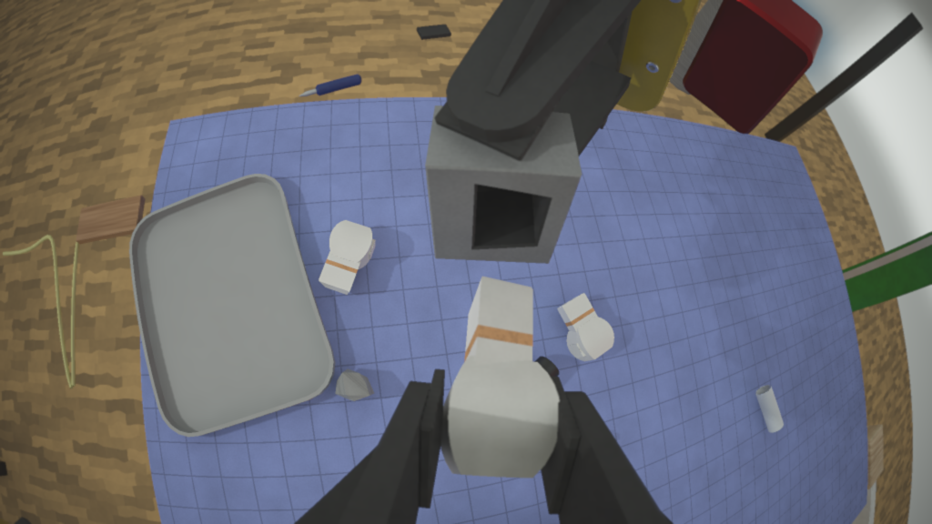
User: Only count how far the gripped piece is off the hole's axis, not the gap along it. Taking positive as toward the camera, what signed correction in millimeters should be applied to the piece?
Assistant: +17.2 mm

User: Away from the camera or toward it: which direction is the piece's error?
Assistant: Away from the camera.

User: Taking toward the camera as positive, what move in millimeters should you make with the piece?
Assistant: 17.2 mm

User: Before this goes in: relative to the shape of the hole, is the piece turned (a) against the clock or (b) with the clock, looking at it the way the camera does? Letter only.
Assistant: b

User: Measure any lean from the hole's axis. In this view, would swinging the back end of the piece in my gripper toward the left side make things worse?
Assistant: Yes

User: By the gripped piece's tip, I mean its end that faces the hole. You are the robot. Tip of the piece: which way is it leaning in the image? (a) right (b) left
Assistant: a

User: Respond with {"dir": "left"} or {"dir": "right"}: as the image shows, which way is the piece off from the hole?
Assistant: {"dir": "left"}

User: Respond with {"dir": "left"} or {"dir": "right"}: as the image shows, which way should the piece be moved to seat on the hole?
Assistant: {"dir": "right"}
